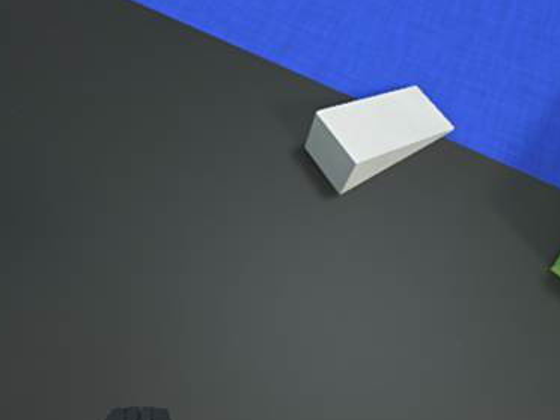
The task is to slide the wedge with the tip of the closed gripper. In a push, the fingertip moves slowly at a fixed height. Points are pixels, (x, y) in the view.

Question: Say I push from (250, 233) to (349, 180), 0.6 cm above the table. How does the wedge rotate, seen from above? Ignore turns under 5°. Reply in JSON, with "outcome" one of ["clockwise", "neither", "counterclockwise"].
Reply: {"outcome": "counterclockwise"}
